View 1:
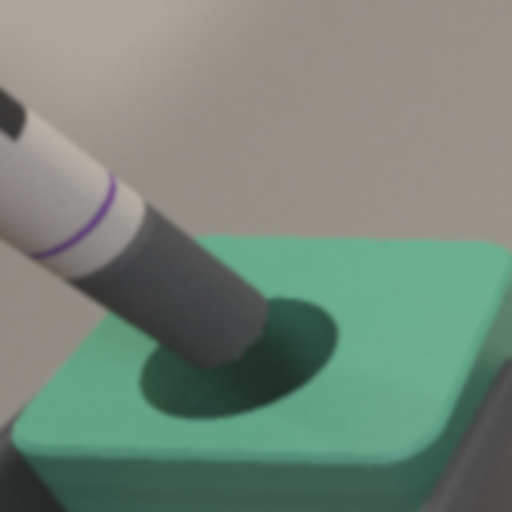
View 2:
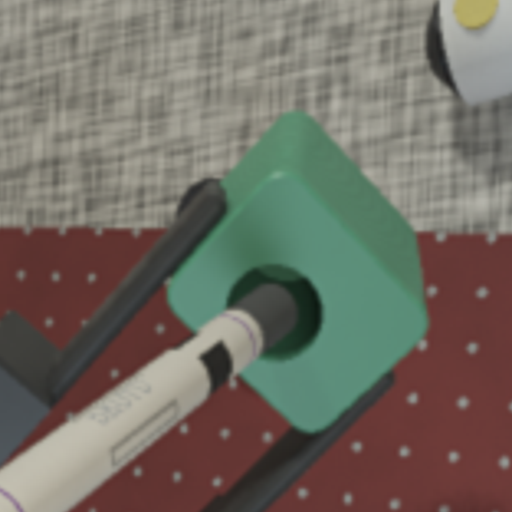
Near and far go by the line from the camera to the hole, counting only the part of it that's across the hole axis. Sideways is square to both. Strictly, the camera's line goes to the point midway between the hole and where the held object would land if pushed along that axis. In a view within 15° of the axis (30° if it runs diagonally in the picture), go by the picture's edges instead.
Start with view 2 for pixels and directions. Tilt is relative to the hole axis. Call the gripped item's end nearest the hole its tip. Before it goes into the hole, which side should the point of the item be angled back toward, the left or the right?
It should be angled back toward the left.
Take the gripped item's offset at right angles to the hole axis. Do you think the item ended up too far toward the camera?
Yes
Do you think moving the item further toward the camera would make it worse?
Yes
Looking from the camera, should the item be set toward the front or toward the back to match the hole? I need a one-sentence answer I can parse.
It should be set toward the back.
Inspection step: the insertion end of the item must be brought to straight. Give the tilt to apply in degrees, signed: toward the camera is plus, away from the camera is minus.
-4°
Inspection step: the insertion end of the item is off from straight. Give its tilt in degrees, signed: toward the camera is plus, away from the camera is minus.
4°
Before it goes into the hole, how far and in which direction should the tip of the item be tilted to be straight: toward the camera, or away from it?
4° away from the camera
